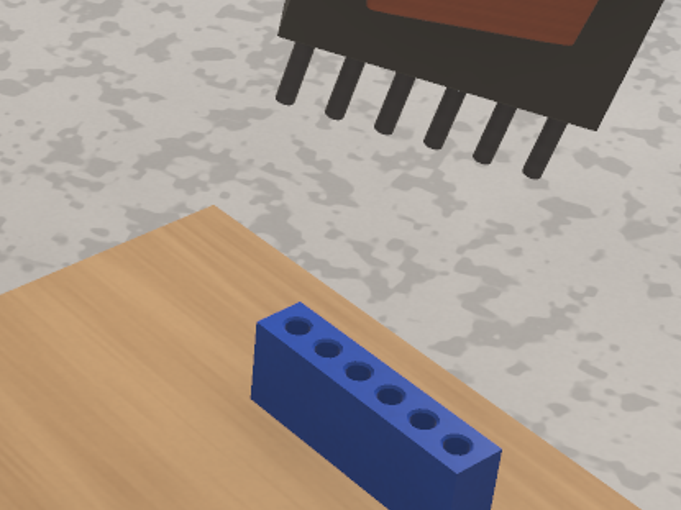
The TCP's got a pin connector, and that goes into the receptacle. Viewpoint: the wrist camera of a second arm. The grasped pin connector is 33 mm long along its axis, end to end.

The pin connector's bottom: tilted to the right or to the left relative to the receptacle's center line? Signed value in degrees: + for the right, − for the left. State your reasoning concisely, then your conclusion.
Bottom at (408, 136)
10 mm back along its center line: (443, 54)
If it were straight, that would be at (420, 46)
The difference has a component of 24.3 px to the right
At about 10.67 px/mm, that's 24.3 / 10.67 = 2.3 mm
Its upper end leans asin(2.3 / 10) = 13° that way, so its bottom points to the left
Final answer: -13

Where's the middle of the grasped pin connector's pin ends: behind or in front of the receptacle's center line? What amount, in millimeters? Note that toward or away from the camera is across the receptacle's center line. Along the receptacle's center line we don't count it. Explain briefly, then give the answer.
Bottom at (408, 136), receptacle at (374, 382)
Gap along the axis ≈ 32.9 mm
Pushed straight in, it lands at (374, 392)
Its miss has a component of 9.7 px toward the viewer
Scale that way ≈ 5.7 px/mm
Offset = 9.7 / 5.7 = 1.7 mm
Final answer: in front, 1.7 mm

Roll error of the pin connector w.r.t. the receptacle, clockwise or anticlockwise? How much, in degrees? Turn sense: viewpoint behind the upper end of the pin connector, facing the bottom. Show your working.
Across its bottom, its midline runs from (278, 97) to (538, 175)
Matched to the receptacle, that would run from (322, 58) to (500, 219)
So it's rolled about 43° anticlockwise
Final answer: anticlockwise, 43°

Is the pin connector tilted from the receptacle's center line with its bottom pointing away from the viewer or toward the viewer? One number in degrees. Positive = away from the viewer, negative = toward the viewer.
3

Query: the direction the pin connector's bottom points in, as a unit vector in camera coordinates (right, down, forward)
[-0.20, 0.71, 0.67]
